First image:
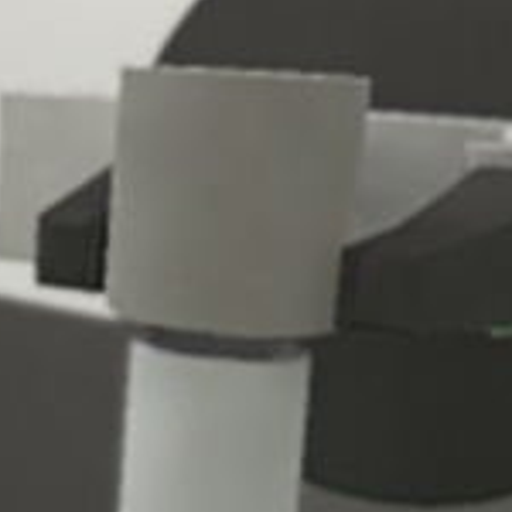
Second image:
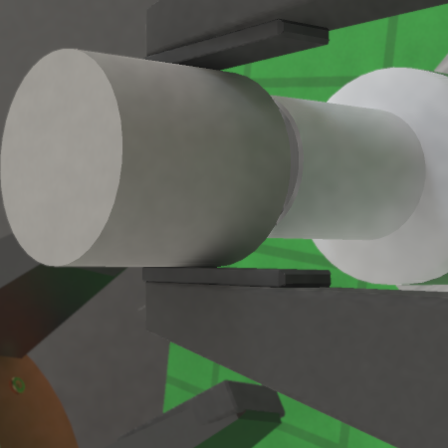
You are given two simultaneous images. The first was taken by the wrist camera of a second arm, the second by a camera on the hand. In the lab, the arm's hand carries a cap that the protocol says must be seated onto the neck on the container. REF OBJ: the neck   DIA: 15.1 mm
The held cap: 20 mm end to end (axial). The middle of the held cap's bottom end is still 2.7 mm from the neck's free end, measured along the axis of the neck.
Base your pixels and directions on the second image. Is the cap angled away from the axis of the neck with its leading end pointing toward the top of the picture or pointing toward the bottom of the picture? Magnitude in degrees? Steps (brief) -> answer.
Leading end at [216, 169]
20 mm back along its center line: [56, 157]
If it were straight, that would be at [56, 158]
The difference has a component of 0.2 px toward the top of the picture
At about 10.75 px/mm, that's 0.2 / 10.75 = 0.0 mm
Its rear end leans asin(0.0 / 20) = 0° that way
Answer: 0 degrees

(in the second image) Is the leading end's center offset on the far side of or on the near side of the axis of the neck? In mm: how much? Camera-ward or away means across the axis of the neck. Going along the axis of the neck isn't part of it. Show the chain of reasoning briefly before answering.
The second image: leading end at [216, 169], neck at [244, 165]
The first image: leading end at [224, 315], neck at [220, 343]
Let g be the gap along the axis, d the offset away from the second image's camera, and s the offset downward in the second image
s ≈ 0.7 mm
In the second image it looks 2.7 mm out along the axis: 0.71 g + 0.71 d = 2.7
In the first image it looks 2.4 mm out along the axis: 0.98 g - 0.17 d - 0.08 s = 2.4
Solving: g = 2.7 mm, d = 1.1 mm
Answer: Far side, 1.1 mm

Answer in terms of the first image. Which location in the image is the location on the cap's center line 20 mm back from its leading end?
[243, 74]

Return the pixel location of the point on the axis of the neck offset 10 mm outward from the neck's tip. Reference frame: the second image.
[170, 159]

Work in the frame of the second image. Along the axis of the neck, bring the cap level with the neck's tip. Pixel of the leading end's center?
[235, 171]

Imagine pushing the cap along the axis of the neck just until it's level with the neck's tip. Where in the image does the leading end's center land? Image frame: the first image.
[222, 346]
